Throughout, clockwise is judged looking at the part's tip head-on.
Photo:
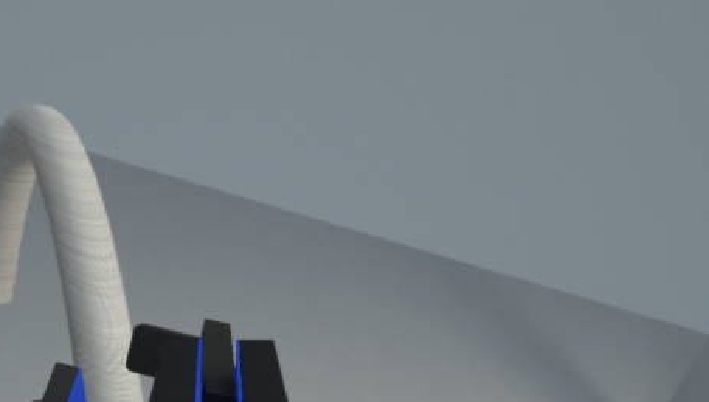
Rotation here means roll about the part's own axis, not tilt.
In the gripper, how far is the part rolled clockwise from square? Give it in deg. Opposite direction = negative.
-14.0
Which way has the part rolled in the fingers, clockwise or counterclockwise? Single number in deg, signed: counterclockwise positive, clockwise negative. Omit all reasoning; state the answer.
14.0
